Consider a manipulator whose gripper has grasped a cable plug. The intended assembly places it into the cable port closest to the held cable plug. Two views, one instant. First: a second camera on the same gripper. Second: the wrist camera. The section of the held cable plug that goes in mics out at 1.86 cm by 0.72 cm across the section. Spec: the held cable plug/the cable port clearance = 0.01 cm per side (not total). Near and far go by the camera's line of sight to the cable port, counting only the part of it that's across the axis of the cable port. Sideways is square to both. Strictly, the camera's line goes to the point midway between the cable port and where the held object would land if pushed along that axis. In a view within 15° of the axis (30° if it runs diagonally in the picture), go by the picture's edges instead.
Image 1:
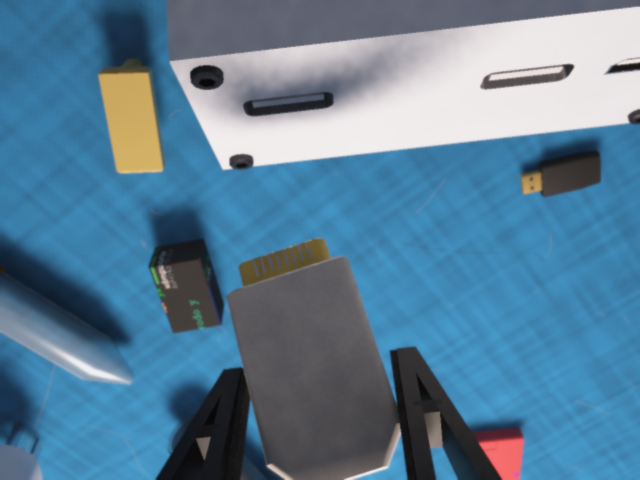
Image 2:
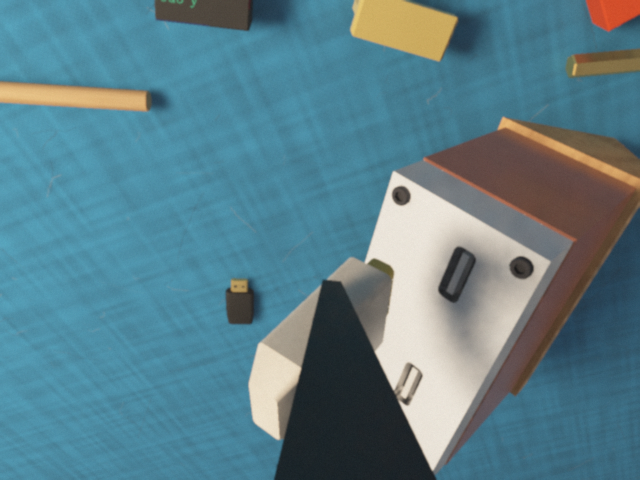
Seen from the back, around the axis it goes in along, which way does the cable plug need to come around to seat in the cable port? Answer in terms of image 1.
Clockwise
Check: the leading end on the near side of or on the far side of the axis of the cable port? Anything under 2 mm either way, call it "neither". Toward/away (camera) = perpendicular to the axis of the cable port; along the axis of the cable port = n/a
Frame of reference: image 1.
far side
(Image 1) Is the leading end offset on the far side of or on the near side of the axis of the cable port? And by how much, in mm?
far side, 7 mm
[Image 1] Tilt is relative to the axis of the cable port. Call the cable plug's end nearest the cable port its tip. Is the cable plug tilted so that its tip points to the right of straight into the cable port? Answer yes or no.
no
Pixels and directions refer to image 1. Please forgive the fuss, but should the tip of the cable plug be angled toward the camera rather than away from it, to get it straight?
Yes
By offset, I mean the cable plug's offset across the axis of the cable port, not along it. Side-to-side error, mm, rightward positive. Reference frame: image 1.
-4 mm
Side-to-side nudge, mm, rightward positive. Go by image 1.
4 mm
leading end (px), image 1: x=282, y=255
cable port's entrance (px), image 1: x=288, y=104
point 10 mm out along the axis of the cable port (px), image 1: x=293, y=148
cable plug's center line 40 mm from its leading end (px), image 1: x=338, y=450
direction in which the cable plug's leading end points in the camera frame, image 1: [-0.28, -0.88, 0.39]
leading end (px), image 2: x=380, y=287
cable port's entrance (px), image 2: x=456, y=275
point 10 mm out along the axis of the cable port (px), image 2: x=438, y=287
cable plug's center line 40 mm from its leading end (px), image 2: x=280, y=394
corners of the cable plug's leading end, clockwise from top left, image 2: x=371, y=254, x=395, y=266, x=388, y=317, x=365, y=305
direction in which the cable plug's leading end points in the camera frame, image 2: [0.60, -0.51, 0.62]
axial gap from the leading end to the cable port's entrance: 30 mm
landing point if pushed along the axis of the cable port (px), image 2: x=441, y=249
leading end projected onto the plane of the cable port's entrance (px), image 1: x=270, y=122
